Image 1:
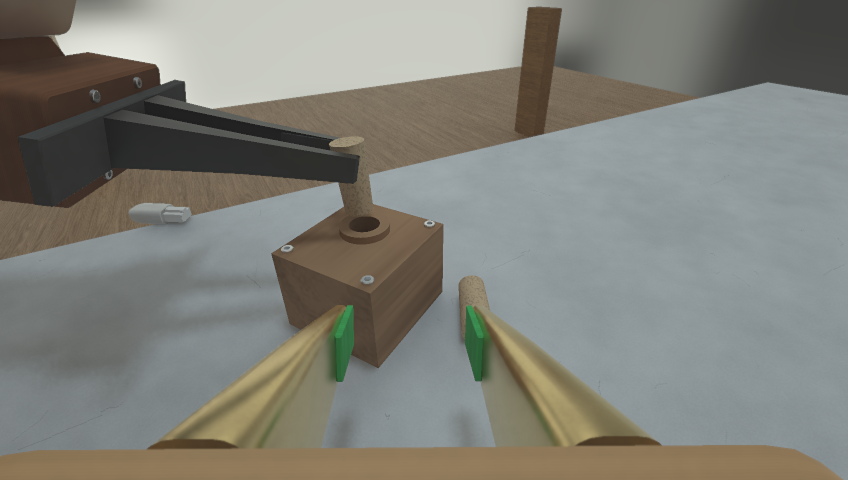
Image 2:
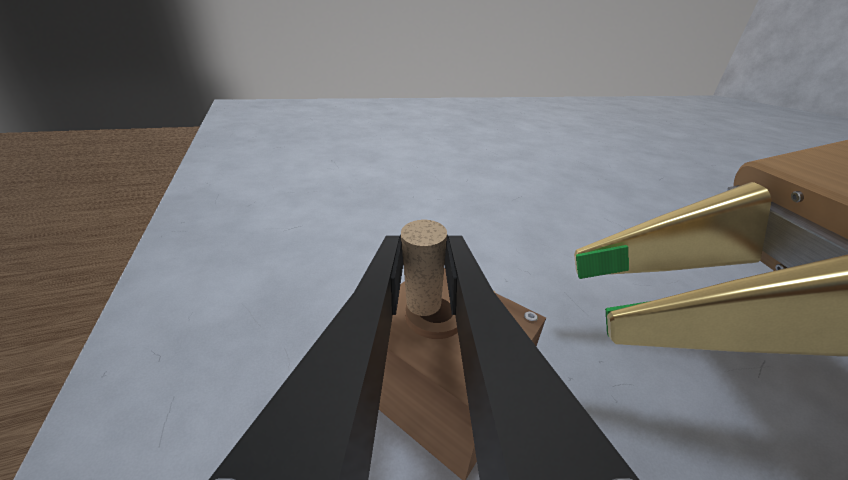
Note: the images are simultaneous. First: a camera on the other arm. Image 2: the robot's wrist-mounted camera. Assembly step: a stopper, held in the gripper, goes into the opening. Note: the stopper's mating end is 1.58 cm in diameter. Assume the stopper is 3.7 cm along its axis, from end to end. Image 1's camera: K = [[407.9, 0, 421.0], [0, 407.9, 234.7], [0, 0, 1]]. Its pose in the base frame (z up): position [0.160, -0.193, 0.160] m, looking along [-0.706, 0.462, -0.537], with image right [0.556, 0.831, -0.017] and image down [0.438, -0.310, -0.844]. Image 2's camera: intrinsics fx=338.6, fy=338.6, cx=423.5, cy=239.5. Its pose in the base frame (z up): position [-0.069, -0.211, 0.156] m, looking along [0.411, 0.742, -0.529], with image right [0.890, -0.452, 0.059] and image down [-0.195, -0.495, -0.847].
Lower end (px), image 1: [359, 209]
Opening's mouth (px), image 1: [364, 224]
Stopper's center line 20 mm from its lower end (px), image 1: [352, 174]
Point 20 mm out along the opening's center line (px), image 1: [360, 189]
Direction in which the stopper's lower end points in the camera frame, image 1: [0.09, 0.87, 0.49]
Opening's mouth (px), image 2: [435, 309]
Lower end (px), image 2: [423, 302]
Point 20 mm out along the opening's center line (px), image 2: [439, 273]
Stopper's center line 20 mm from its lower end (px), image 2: [423, 266]
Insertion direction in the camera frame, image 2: [-0.06, 0.85, 0.53]
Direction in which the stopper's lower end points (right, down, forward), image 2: [0.00, 0.81, 0.59]
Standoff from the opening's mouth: 5.6 mm
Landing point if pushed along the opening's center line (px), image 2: [423, 312]
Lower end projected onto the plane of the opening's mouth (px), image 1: [360, 219]
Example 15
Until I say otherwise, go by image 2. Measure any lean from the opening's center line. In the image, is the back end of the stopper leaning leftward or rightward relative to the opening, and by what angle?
Leftward, 3°
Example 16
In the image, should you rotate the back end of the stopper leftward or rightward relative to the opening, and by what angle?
Rightward, 3°
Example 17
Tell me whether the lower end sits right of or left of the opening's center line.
Left
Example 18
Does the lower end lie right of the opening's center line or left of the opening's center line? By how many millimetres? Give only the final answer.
5.2 mm left
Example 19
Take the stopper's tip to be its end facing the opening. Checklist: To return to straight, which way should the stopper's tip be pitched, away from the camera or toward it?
The tip should be pitched 4° toward the camera.
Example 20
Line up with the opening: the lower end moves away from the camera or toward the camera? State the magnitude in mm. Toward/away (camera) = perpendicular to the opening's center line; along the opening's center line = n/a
2.5 mm away
